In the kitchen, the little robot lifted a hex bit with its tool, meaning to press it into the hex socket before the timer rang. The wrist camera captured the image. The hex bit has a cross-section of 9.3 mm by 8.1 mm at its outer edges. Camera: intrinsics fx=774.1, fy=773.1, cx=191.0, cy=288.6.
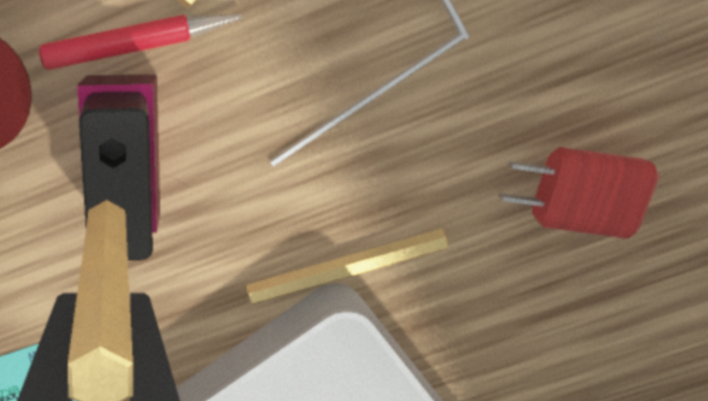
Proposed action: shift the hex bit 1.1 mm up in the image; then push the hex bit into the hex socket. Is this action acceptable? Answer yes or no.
No. That move goes the wrong way. Swing the hex bit's back end 3.1 degrees down in the image, pivoting on its leading end. Turn it 2.2 degrees counterclockwise, as seen from its back end. Move the hex bit 1.1 mm down in the image. Then guide it straight in.

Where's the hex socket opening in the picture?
(112,153)

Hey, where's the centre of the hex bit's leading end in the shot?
(107,219)

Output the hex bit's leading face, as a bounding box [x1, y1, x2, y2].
[91, 203, 122, 235]

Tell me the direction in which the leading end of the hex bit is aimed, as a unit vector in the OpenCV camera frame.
[-0.09, -0.33, 0.94]

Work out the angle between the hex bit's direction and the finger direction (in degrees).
17.0

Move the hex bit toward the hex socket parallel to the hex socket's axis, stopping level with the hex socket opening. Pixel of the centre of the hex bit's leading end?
(112,149)

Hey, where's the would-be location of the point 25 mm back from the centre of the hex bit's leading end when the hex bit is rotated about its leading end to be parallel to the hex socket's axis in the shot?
(103,258)
